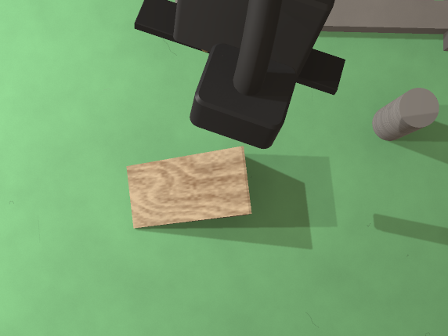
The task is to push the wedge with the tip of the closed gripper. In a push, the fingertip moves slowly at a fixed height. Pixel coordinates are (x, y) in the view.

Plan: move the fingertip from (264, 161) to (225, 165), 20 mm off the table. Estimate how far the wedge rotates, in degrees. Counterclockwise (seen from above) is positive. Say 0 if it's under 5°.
10
